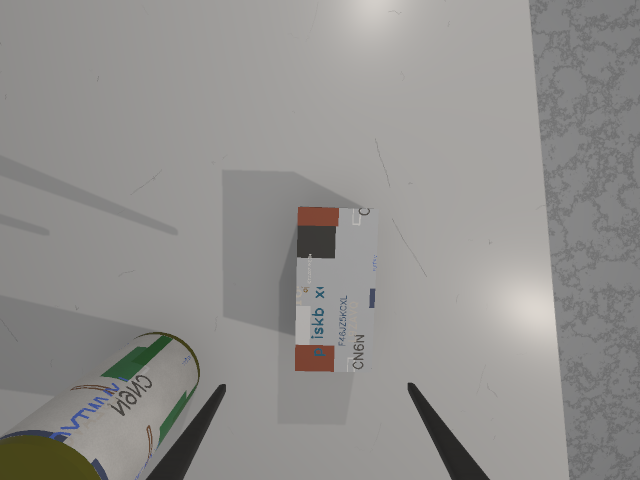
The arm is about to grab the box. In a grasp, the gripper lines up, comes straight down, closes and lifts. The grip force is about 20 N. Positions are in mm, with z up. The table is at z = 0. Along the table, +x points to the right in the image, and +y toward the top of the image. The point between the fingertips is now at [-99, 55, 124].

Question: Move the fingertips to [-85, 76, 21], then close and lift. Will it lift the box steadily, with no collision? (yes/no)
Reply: yes

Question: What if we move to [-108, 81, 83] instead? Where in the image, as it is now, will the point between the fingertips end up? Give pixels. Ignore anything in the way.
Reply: [301, 298]

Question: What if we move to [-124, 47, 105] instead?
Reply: [264, 381]
